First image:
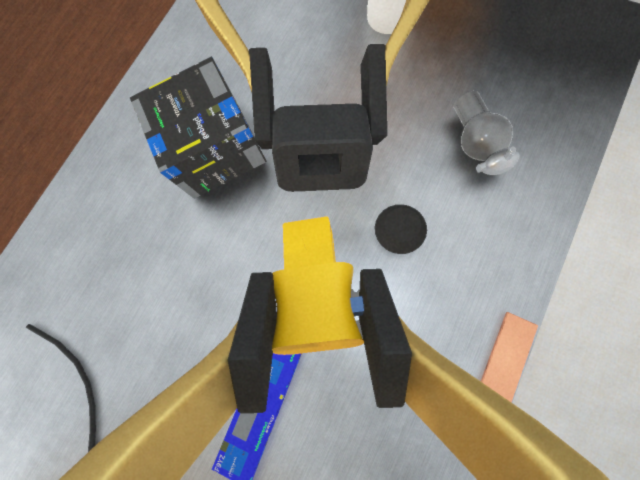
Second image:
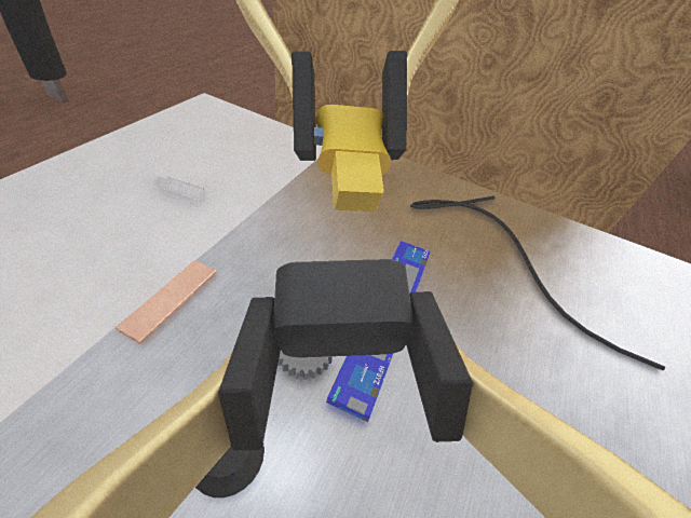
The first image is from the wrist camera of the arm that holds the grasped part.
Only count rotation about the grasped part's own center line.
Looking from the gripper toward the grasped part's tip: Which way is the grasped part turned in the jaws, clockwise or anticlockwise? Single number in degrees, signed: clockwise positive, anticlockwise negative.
-9
